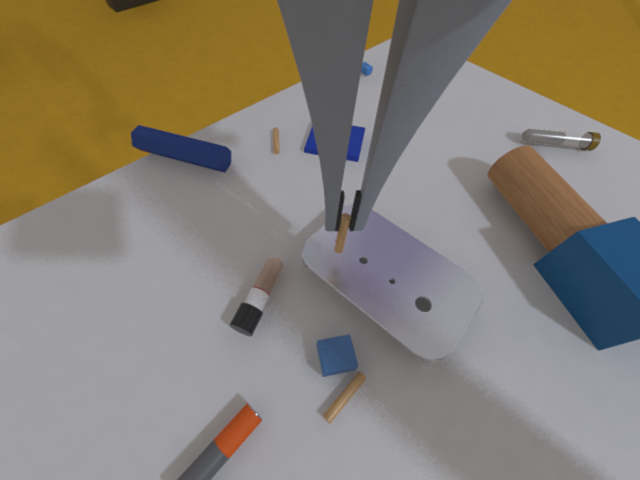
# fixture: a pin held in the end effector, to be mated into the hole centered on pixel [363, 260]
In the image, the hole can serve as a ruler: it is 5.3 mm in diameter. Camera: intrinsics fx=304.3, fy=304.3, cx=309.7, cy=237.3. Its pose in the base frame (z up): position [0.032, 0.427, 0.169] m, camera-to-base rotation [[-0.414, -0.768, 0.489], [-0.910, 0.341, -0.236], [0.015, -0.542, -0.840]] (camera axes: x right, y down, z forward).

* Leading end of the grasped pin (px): [338, 249]
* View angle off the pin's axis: 35°
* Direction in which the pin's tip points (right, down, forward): [-0.05, 0.60, 0.80]
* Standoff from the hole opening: 14 mm
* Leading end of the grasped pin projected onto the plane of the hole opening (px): [336, 261]
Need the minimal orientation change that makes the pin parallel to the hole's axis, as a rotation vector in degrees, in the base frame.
[-3, -3, 0]
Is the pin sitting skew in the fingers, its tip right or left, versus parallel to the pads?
Left
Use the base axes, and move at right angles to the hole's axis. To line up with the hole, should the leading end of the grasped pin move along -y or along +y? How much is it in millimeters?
-y, 15 mm
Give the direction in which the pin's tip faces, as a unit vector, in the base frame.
[-0.05, 0.06, -1.00]
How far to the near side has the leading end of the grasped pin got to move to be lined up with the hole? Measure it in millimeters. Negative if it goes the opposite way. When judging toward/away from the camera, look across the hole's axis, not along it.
-6
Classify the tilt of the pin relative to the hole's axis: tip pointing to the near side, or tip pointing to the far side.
Near side
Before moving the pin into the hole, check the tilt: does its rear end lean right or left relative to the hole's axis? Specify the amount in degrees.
Right, 1°
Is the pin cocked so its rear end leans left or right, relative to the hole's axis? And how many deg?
Right, 1°
